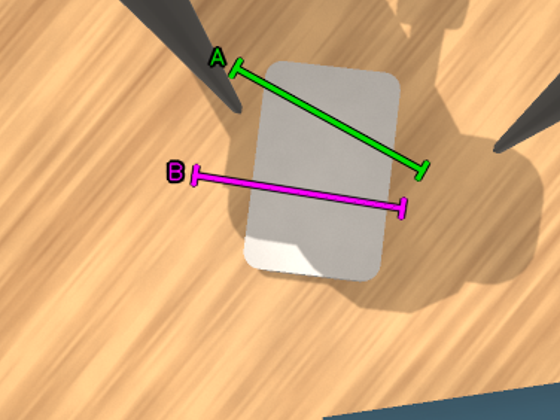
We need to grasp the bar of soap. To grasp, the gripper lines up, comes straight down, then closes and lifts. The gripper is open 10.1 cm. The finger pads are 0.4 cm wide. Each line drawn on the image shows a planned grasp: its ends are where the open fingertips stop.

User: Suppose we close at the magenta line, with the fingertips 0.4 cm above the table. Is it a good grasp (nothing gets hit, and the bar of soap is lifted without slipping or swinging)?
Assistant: Yes
